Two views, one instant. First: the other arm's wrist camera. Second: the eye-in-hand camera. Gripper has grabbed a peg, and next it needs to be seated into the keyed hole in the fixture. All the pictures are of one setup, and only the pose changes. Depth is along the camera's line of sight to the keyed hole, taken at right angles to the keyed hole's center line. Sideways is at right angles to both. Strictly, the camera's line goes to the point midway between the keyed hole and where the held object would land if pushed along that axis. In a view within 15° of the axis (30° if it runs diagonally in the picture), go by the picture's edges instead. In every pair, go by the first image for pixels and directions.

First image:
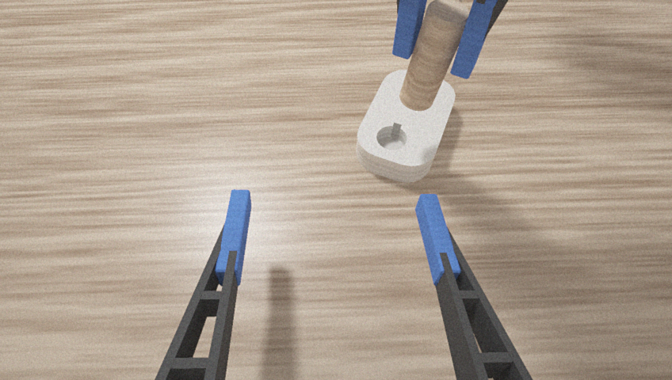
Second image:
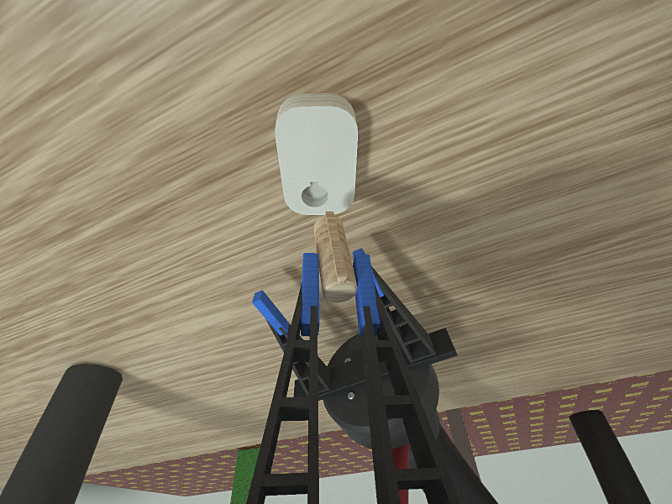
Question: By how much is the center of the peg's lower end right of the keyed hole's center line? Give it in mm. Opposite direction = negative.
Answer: 6.3
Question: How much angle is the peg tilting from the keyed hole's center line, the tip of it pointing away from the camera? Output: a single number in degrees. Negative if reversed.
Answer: 0.4
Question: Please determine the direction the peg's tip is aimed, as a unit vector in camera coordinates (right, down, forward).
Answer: [-0.08, 0.49, 0.87]

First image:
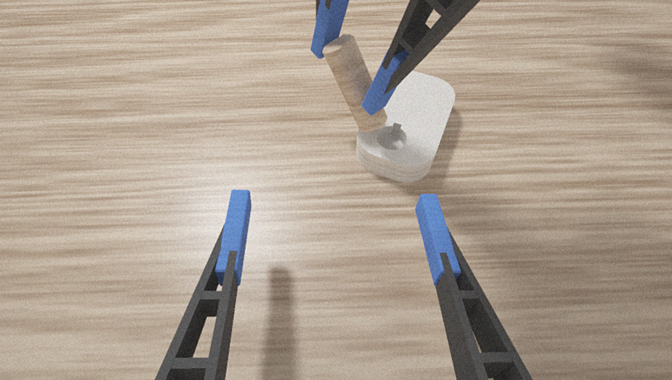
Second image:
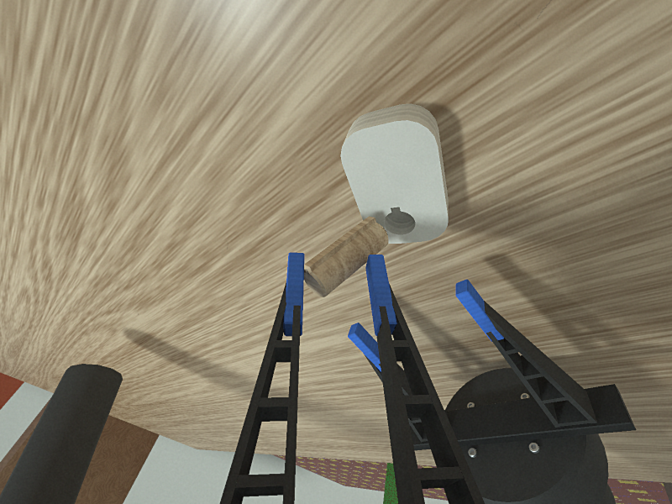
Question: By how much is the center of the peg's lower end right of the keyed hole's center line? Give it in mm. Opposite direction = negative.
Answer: -8.7
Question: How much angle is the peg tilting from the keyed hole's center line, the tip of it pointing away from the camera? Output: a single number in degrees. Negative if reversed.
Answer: -17.0
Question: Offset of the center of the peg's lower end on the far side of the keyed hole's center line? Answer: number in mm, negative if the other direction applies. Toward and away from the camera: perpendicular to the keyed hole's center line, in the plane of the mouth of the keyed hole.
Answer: 2.0
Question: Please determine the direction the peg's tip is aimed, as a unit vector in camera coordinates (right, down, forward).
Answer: [0.42, 0.72, 0.55]

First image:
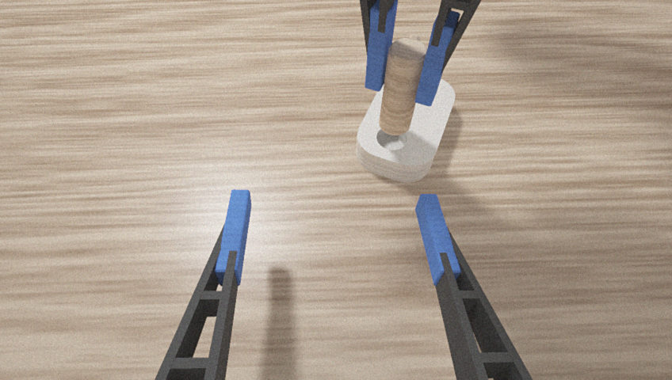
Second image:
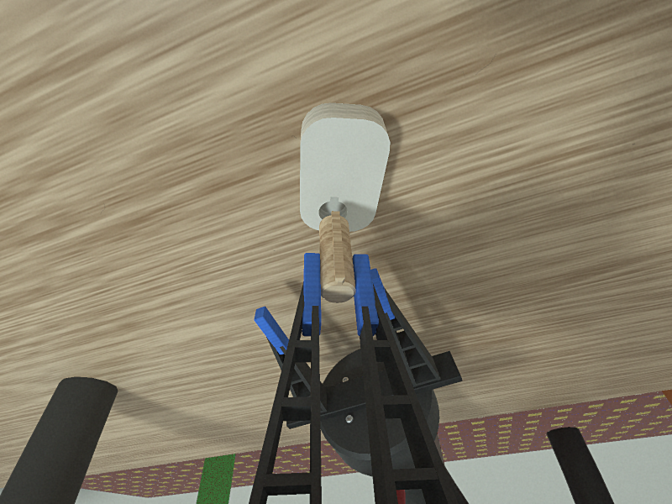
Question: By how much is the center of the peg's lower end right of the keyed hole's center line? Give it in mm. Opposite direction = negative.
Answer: 0.0
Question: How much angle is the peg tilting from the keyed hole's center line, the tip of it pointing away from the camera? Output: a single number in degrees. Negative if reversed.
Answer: 0.0
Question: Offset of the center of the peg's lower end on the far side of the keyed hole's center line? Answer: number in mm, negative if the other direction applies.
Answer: 0.0
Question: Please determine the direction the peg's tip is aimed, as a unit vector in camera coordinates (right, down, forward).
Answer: [0.01, 0.52, 0.86]

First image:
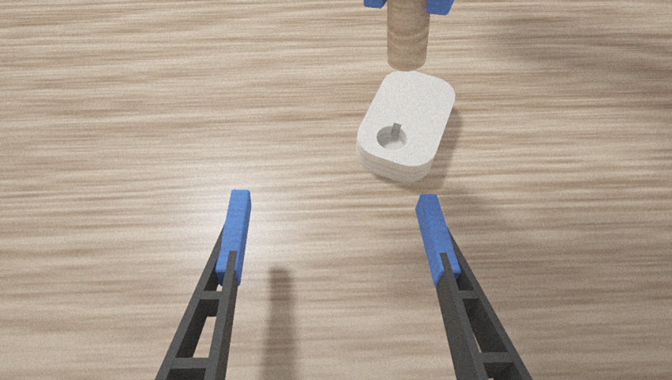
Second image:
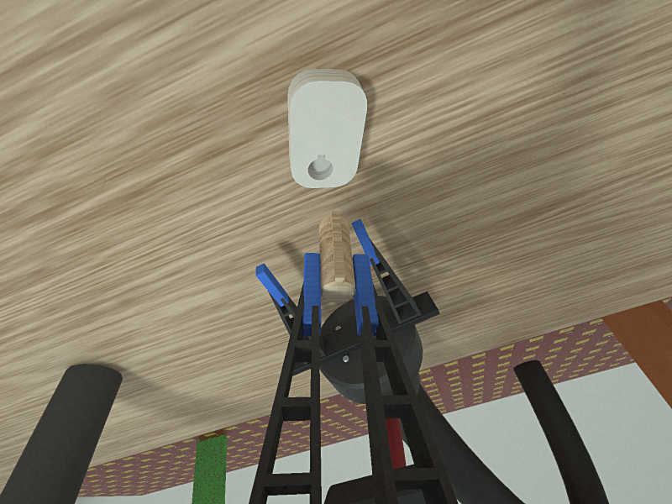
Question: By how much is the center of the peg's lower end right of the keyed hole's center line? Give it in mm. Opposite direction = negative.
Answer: 0.0
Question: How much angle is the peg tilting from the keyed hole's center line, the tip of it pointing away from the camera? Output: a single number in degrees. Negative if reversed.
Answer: -4.2
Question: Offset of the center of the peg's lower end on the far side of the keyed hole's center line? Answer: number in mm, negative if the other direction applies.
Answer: 0.0
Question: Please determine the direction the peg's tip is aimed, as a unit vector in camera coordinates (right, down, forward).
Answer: [0.11, 0.59, 0.80]

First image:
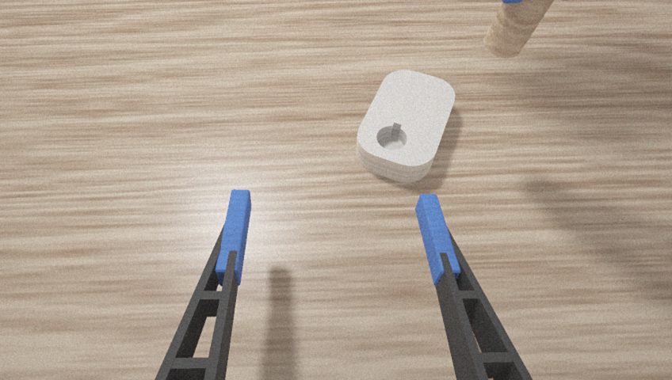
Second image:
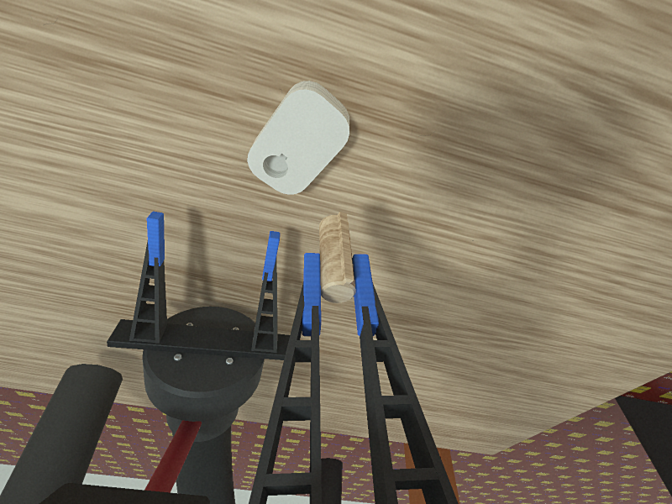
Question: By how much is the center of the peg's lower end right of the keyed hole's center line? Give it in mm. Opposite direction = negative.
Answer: 29.4
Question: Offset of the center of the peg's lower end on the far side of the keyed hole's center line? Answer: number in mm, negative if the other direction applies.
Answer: 17.0
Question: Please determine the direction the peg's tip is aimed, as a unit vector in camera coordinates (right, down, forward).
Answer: [-0.09, 0.48, 0.87]

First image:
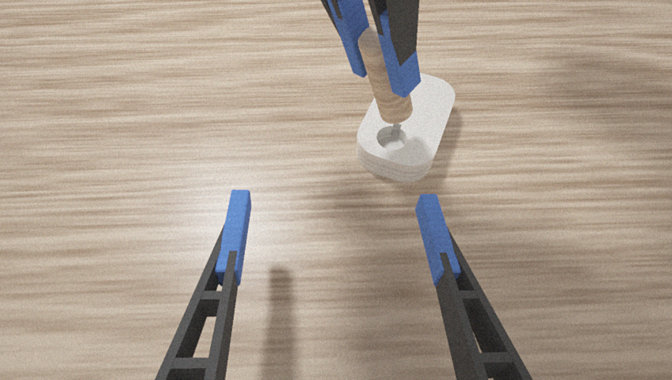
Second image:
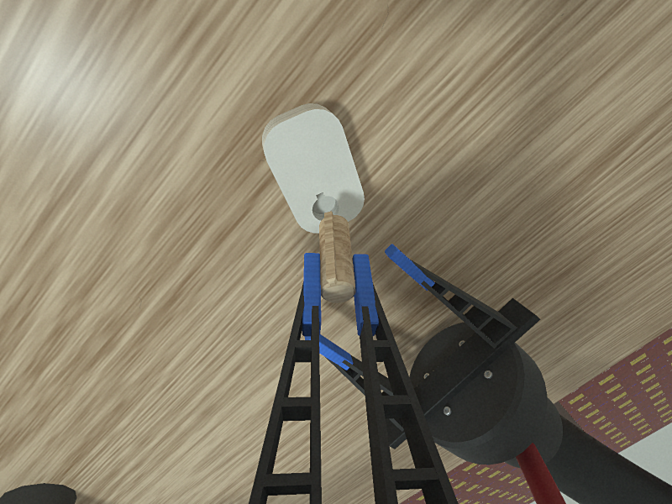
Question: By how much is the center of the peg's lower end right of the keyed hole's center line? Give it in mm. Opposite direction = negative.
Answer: 0.0
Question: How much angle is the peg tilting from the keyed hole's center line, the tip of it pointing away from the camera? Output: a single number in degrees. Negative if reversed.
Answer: 5.2
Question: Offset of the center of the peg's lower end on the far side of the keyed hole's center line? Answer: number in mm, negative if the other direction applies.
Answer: 0.0
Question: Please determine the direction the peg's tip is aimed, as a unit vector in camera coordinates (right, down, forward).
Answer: [0.30, 0.47, 0.83]
